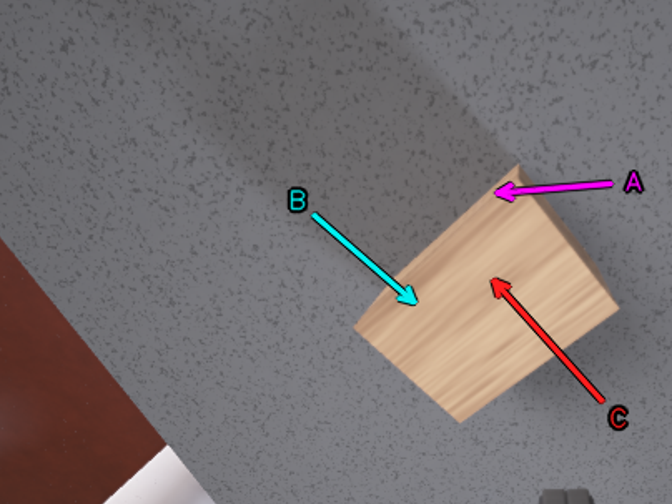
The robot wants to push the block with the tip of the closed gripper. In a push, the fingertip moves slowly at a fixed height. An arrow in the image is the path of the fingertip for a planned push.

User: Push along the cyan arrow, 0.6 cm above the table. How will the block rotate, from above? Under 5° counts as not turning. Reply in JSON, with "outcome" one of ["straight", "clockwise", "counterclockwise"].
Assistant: {"outcome": "counterclockwise"}
